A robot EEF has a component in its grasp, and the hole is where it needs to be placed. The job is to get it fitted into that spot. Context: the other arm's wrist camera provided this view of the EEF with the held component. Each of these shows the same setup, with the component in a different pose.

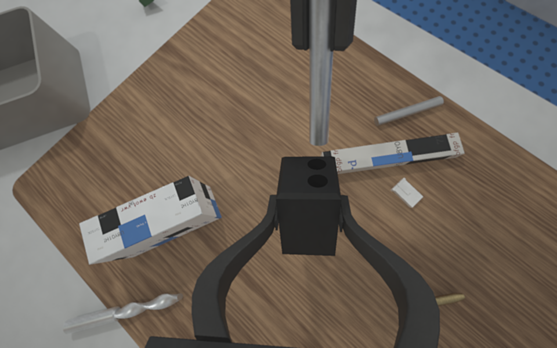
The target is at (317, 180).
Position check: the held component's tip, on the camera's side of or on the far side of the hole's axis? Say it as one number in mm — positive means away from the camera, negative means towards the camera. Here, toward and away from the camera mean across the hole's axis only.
0

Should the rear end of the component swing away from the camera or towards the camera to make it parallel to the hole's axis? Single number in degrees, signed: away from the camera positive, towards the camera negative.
0

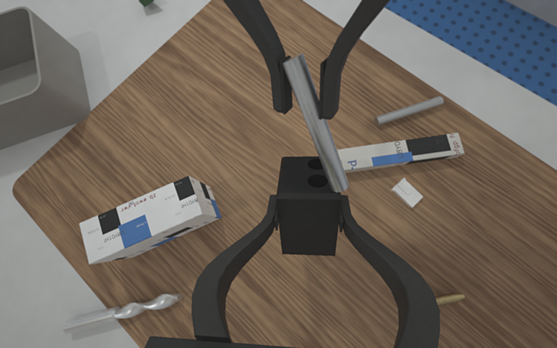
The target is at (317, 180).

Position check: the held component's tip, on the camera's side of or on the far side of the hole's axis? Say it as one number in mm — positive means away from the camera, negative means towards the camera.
-6

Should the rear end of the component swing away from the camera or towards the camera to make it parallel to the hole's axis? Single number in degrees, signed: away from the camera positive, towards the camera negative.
-5

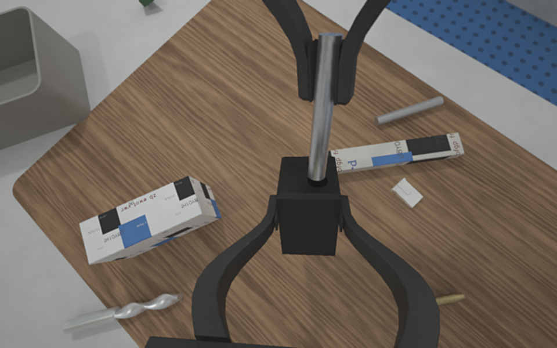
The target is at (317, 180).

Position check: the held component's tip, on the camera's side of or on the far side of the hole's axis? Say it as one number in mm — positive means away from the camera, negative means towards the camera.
-2

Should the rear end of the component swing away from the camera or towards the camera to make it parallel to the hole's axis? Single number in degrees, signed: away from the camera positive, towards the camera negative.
-3

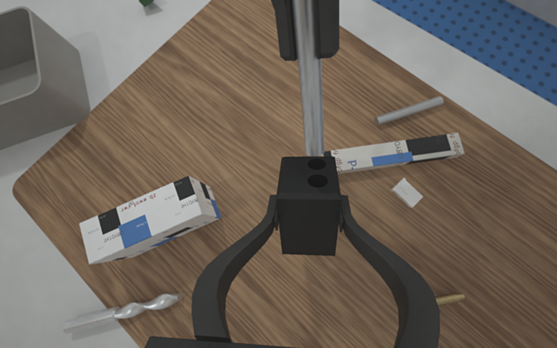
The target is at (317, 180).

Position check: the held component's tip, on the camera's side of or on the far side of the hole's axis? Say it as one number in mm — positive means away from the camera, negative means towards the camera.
-6

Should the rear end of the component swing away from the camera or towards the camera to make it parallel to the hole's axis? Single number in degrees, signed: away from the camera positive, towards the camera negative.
-6

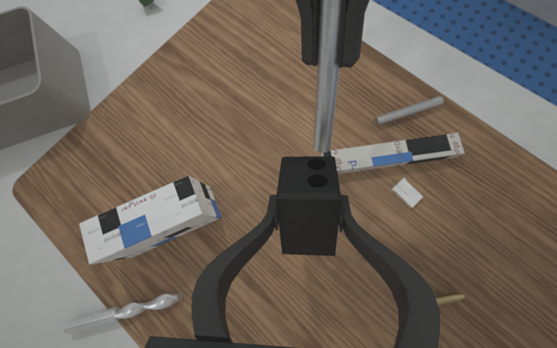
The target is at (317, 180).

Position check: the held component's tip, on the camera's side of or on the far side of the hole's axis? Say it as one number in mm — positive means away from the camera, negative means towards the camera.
5

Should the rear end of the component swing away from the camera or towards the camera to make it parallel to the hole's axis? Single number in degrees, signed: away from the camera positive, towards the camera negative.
1

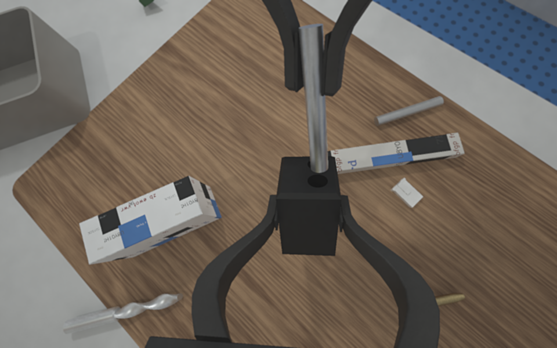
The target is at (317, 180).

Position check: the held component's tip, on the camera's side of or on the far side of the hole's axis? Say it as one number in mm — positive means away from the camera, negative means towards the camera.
2

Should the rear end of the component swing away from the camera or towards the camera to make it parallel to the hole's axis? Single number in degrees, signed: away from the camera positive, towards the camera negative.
-1

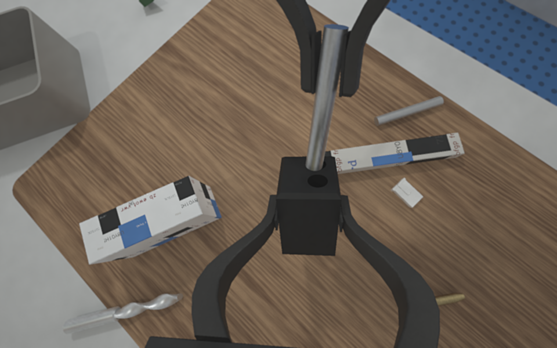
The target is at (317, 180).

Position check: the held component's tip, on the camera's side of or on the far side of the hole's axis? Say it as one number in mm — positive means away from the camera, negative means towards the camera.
4

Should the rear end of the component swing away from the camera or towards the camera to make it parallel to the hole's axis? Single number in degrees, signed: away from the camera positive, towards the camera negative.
2
